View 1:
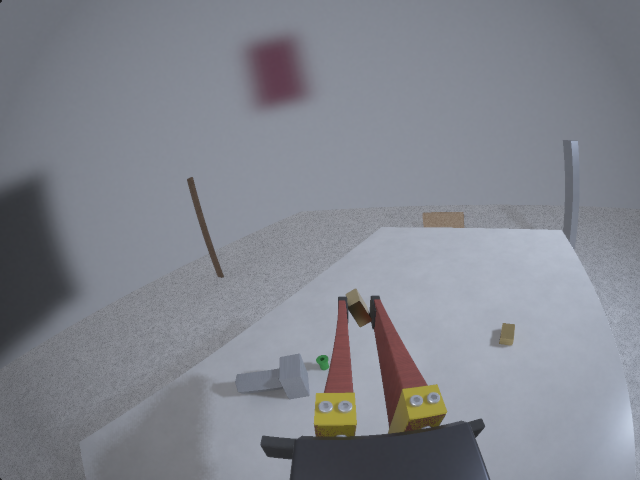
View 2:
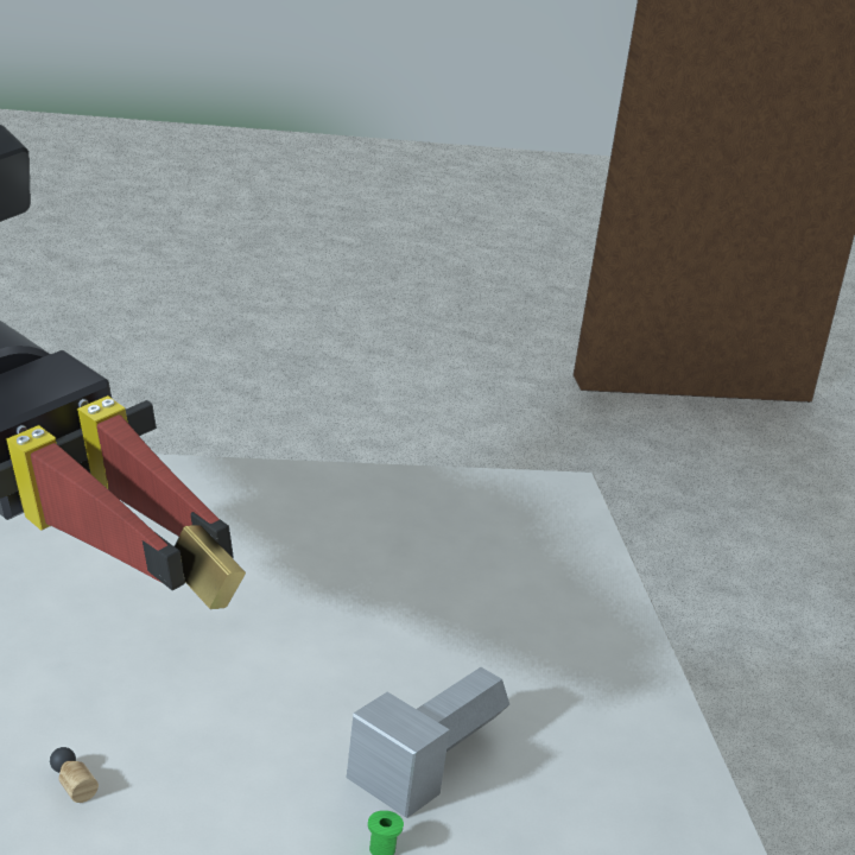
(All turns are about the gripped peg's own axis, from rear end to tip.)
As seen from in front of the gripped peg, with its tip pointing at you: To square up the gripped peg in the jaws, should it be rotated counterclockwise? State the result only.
yes
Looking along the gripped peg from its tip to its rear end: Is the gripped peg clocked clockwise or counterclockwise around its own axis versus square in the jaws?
clockwise
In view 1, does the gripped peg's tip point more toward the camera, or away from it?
away
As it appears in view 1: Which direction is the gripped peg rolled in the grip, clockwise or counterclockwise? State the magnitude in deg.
counterclockwise, 30 degrees
